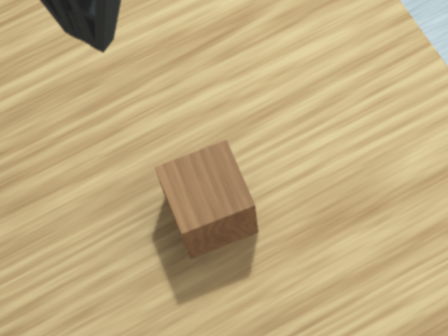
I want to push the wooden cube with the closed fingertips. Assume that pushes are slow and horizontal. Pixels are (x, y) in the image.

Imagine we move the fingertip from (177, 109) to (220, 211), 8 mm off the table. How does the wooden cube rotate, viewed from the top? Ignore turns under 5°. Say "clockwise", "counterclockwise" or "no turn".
clockwise
